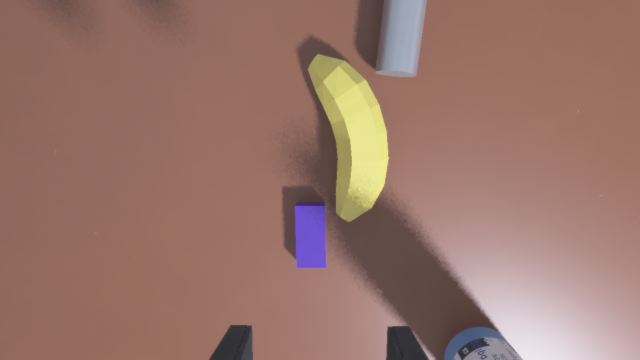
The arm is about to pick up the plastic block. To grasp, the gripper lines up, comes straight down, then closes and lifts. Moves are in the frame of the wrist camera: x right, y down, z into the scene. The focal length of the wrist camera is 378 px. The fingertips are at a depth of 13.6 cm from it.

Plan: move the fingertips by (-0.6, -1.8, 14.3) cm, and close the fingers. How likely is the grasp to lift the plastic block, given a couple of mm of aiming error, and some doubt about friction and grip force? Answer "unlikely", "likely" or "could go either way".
could go either way
